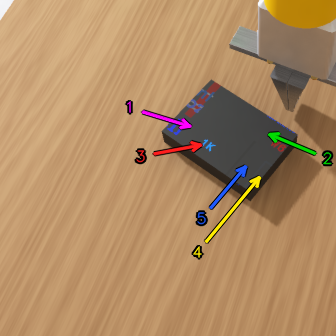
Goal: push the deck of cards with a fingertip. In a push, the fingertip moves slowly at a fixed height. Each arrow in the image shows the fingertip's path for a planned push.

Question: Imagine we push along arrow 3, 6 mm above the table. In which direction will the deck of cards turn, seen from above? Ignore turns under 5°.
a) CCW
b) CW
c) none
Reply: b
